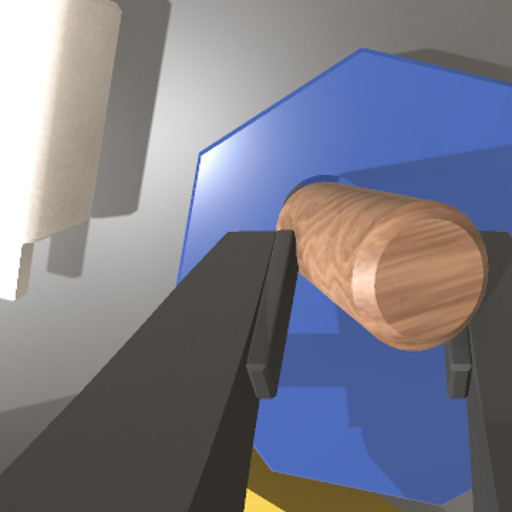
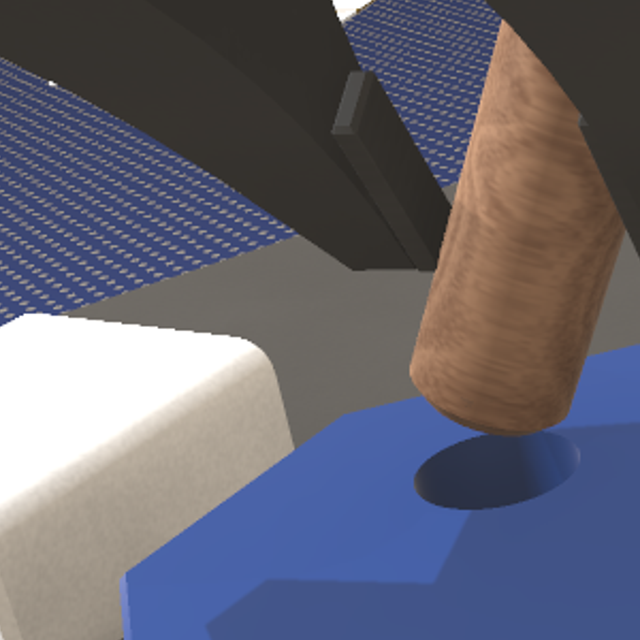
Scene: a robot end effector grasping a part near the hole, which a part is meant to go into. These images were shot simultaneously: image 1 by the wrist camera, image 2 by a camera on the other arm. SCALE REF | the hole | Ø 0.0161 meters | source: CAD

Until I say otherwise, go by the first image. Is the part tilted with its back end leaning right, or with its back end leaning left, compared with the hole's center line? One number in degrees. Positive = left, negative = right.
-24
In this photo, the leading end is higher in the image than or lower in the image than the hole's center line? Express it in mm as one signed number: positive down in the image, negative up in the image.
-0.3
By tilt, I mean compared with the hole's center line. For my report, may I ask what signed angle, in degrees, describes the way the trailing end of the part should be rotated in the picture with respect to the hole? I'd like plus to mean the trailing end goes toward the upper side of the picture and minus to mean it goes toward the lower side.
-5°
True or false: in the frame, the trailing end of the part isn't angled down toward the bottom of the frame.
True
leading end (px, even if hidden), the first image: (322,228)
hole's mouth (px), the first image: (326,220)
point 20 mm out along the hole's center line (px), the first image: (308,252)
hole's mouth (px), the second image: (497,468)
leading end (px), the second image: (486,402)
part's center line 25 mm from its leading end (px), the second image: (555,161)
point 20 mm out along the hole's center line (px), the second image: (458,275)
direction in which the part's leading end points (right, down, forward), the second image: [-0.31, 0.84, 0.45]
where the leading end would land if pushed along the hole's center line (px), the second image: (499,467)
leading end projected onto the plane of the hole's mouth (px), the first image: (327,219)
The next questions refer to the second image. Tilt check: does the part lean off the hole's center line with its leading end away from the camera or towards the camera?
away
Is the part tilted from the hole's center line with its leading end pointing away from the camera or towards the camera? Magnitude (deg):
away, 6°
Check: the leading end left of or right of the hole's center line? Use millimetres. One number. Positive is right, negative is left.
+0.2
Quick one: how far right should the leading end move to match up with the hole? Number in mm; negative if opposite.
-0.2
